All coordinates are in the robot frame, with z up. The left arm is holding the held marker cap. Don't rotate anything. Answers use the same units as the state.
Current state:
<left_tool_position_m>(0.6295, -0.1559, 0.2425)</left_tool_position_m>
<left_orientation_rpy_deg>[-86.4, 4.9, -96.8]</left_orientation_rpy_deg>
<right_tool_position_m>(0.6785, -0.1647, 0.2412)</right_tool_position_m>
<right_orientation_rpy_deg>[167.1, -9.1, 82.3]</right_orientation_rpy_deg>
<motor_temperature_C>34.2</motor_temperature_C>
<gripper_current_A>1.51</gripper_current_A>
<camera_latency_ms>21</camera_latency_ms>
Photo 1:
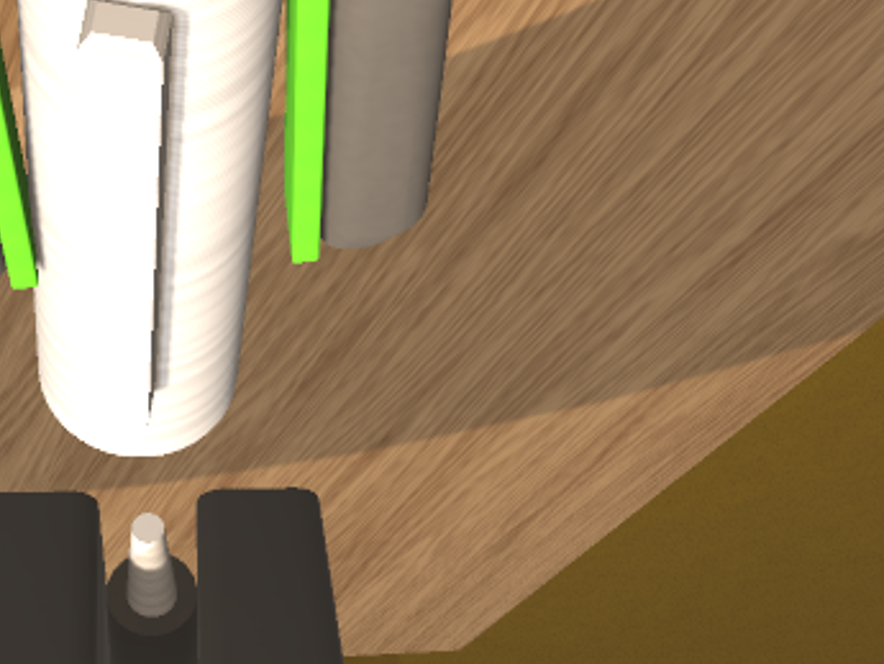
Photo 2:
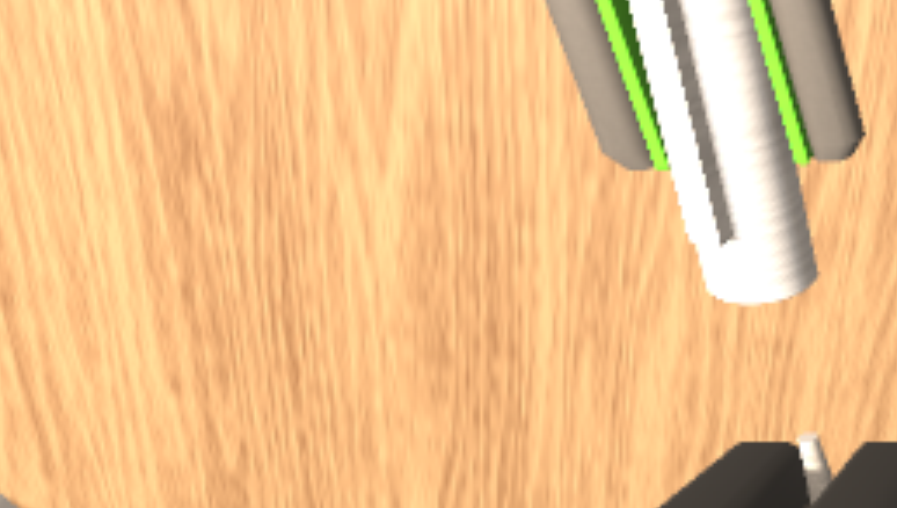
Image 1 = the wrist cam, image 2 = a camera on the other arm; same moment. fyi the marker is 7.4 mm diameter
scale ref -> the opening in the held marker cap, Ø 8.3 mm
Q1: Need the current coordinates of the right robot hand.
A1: (0.6785, -0.1647, 0.2412)
